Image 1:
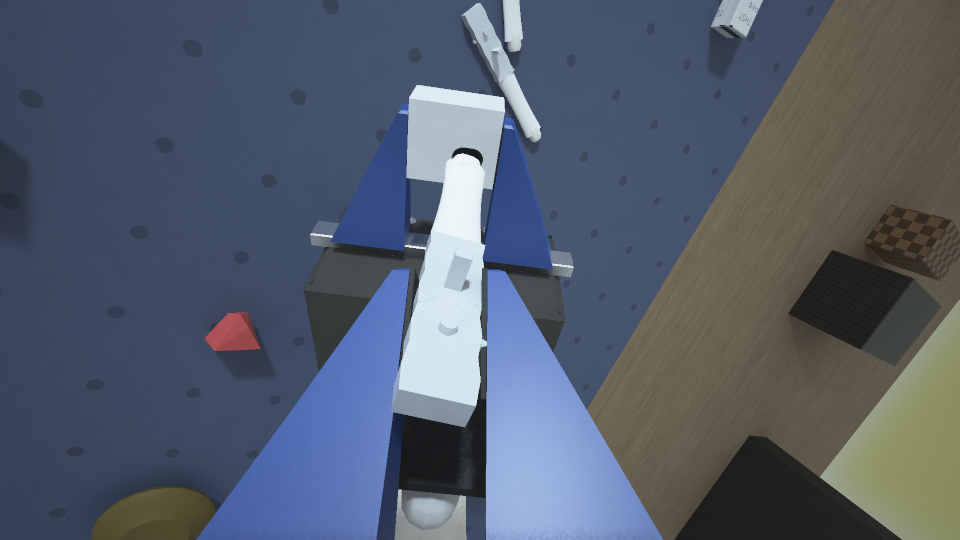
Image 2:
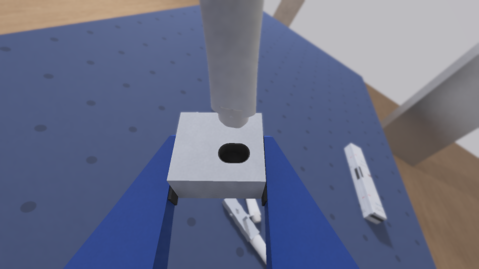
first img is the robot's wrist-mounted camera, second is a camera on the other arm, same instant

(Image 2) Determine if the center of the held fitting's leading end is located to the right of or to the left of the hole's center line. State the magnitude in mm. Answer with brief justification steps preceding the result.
Tip at (233, 121), hole at (234, 152)
Gap along the axis ≈ 11.2 mm
Pushed straight in, it lands at (234, 142)
Its miss has a component of 0.6 px right
Scale that way ≈ 3.15 px/mm
Offset = 0.6 / 3.15 = 0.2 mm
So: Right, 0.2 mm
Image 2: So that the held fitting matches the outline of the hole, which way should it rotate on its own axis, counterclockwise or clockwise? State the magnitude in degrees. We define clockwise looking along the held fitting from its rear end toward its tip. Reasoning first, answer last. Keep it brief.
Across its tip, its midline runs from (223, 119) to (244, 123)
Matched to the hole, that would run from (222, 121) to (244, 121)
So it's rolled about 10° clockwise
So: Counterclockwise, 10°
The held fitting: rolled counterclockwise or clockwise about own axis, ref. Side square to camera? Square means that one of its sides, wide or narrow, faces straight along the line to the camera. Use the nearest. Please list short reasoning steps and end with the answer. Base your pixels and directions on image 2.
Across its tip, its midline runs from (223, 119) to (244, 123)
Square to the camera, that would run from (222, 121) to (244, 121)
So it's rolled about 13° clockwise
So: Clockwise
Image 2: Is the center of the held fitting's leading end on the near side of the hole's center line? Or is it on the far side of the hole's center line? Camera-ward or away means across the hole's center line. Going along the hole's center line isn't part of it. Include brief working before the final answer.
Image 2: tip at (233, 121), hole at (234, 152)
Image 1: tip at (466, 161), hole at (467, 159)
Let g be the gap along the axis, d the offset away from image 2's camera, and s the offset to the right in image 2
s ≈ 0.2 mm
In image 2 it looks 8.7 mm out along the axis: 0.48 g + 0.87 d = 8.7
In image 1 it looks 0.7 mm out along the axis: 0.37 g - 0.93 d - 0.07 s = 0.7
Solving: g = 11.3 mm, d = 3.7 mm
So: Far side
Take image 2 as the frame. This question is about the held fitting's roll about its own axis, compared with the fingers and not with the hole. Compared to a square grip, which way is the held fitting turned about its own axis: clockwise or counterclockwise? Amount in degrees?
Clockwise, 18°
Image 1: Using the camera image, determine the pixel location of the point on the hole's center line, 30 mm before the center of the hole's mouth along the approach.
(461, 202)
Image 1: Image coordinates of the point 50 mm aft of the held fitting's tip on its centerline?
(453, 260)
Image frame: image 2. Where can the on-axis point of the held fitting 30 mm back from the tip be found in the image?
(231, 12)
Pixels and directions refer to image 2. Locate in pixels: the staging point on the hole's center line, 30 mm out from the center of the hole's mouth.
(231, 79)
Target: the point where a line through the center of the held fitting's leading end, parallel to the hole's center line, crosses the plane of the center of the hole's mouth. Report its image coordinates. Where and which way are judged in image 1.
(468, 147)
